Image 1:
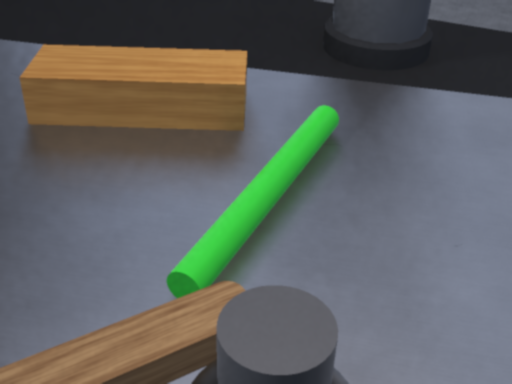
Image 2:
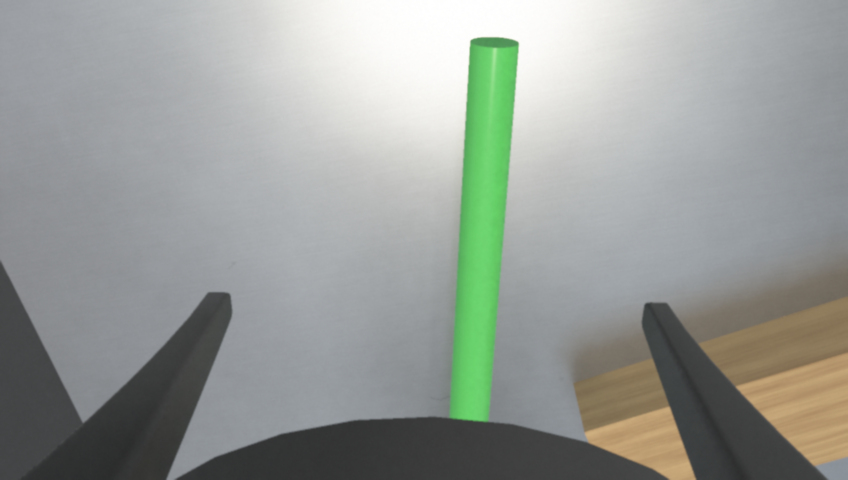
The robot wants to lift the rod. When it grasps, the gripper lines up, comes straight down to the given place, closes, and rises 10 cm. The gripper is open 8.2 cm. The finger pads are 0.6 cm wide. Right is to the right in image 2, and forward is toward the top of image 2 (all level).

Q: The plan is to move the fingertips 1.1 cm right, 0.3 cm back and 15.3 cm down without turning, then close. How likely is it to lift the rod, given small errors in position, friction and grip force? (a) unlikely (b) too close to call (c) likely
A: b

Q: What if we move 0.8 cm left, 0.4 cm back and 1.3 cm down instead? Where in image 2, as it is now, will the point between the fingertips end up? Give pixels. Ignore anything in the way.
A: (399, 294)

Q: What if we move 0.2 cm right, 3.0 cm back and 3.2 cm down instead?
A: (444, 341)

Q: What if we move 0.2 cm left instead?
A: (425, 308)

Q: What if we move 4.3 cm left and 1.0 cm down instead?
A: (232, 281)

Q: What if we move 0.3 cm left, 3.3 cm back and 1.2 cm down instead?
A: (422, 404)

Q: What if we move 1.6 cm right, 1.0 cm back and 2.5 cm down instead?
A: (507, 289)

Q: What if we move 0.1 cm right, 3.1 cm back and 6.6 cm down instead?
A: (441, 280)
